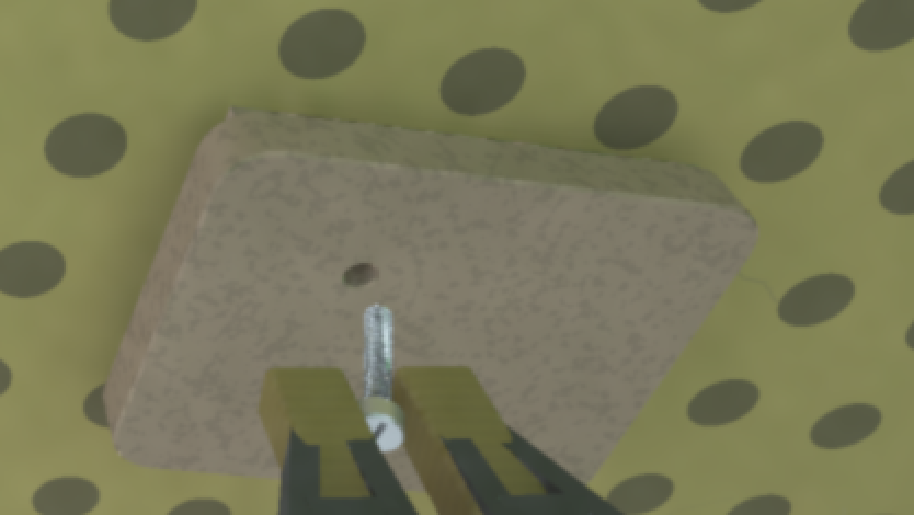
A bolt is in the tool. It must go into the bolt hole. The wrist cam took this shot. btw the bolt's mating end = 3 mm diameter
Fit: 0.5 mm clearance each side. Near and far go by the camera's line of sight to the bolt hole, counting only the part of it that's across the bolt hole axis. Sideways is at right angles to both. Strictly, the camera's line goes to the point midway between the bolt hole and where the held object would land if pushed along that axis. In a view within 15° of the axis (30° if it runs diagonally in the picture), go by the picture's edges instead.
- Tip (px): (378, 314)
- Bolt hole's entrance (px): (360, 276)
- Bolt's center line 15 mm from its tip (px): (377, 416)
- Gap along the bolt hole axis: 0.0062 m
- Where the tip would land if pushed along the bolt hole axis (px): (360, 275)
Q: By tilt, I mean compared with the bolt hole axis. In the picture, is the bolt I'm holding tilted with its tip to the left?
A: No
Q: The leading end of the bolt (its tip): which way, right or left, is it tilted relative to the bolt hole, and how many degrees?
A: Right, 18°
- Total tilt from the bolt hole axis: 21 degrees
